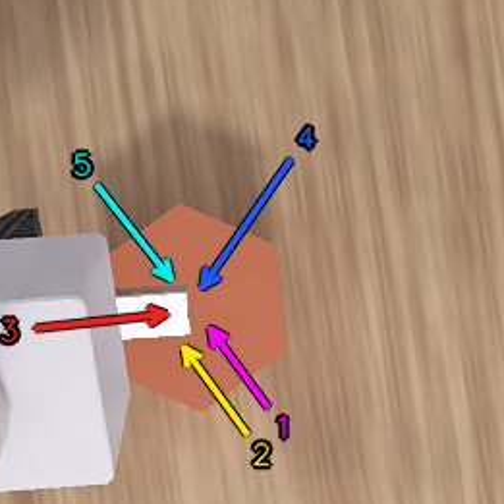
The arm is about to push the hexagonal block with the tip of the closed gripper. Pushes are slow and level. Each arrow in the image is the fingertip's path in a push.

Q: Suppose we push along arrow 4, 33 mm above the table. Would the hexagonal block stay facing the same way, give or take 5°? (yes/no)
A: yes

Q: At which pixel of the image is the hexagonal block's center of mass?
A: (194, 308)

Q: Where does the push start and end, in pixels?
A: From (289, 160) to (203, 286)
